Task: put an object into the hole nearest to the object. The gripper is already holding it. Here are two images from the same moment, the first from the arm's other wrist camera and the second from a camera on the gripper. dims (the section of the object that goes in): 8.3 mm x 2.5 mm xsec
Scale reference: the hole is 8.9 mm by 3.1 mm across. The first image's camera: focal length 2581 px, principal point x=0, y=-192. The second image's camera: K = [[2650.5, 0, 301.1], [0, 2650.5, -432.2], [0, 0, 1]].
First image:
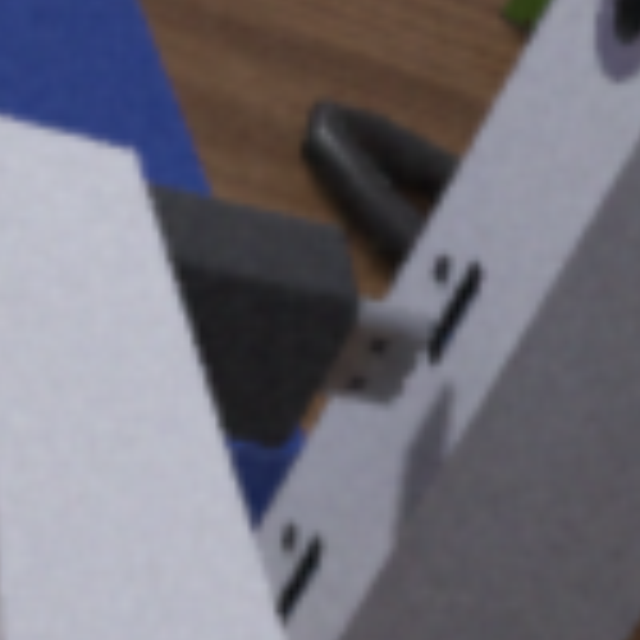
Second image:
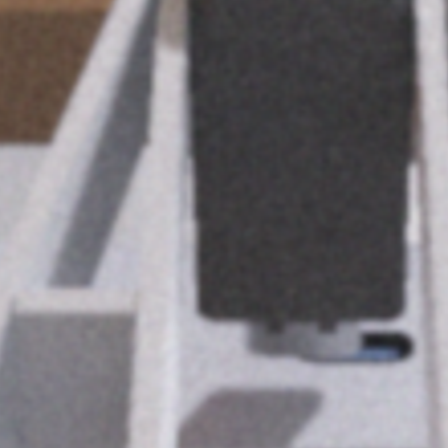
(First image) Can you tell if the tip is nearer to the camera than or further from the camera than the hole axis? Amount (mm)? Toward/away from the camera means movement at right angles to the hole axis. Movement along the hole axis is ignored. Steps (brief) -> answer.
The first image: tip at x=410, y=361, hole at x=454, y=313
The second image: tip at x=301, y=345, hole at x=353, y=346
Let g be the gap along the axis, d the offset away from the first image's camera, and s the offset downward in the first image
s ≈ 3.8 mm
In the first image it looks 2.1 mm out along the axis: 0.93 g + 0.38 d = 2.1
In the second image it looks -3.6 mm across the axis (right is positive): -0.67 d - 0.75 s = -3.6
Solving: g = 1.8 mm, d = 1.1 mm
Answer: 1.1 mm further

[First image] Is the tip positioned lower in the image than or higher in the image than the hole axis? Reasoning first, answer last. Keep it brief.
Tip at x=410, y=361, hole at x=454, y=313
Gap along the axis ≈ 1.8 mm
Pushed straight in, it lands at x=435, y=367
Its miss has a component of 56.7 px toward the bottom of the picture
Scale that way ≈ 14.98 px/mm
Offset = 56.7 / 14.98 = 3.8 mm
Answer: lower

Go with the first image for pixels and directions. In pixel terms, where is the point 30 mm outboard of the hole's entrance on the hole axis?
x=33, y=206

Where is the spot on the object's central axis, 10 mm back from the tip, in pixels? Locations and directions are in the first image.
x=273, y=330

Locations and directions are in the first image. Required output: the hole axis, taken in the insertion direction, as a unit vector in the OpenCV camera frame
[0.95, 0.27, 0.17]

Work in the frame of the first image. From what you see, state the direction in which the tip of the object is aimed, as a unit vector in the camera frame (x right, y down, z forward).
[0.95, 0.25, 0.20]

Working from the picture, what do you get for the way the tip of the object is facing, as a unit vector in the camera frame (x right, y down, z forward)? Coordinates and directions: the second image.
[0.00, 0.82, 0.57]

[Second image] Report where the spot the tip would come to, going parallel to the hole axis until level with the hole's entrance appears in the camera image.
x=301, y=363
